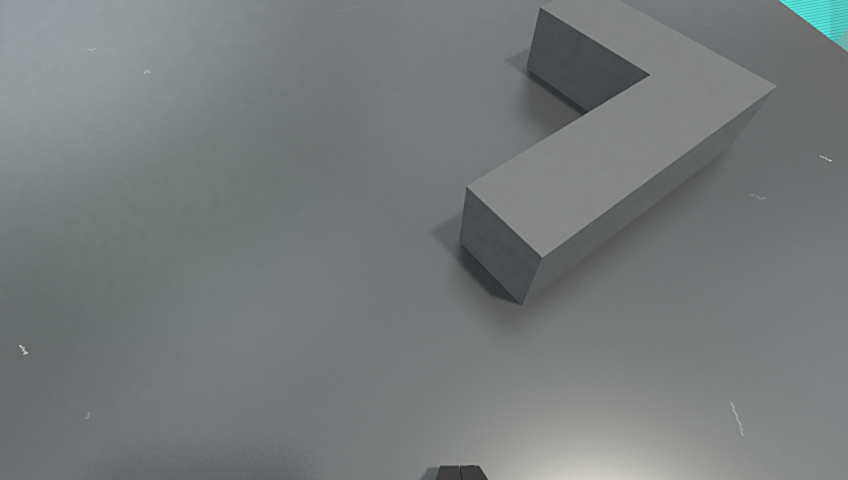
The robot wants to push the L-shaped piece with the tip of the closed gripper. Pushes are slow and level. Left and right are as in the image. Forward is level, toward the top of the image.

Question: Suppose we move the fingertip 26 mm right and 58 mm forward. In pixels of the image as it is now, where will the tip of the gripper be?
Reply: (535, 264)

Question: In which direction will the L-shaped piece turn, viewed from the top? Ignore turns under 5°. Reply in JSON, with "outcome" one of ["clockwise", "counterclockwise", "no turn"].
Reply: {"outcome": "no turn"}

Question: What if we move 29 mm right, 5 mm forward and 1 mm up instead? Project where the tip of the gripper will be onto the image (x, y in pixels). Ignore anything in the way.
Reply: (579, 452)

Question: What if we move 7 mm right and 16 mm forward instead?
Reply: (484, 405)

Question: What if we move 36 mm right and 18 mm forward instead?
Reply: (595, 397)

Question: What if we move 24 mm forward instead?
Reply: (455, 372)
